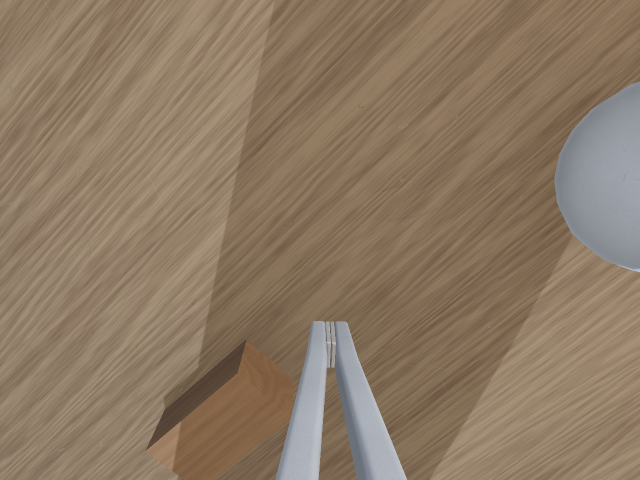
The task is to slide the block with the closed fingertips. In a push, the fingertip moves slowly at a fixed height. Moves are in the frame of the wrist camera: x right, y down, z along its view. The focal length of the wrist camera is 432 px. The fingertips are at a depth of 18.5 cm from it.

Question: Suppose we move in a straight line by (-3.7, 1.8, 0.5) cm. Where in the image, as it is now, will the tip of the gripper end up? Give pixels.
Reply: (244, 370)

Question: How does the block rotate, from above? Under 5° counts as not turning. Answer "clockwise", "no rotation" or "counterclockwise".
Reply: counterclockwise

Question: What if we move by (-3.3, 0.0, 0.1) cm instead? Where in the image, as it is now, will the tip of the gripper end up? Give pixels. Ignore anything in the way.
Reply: (253, 332)
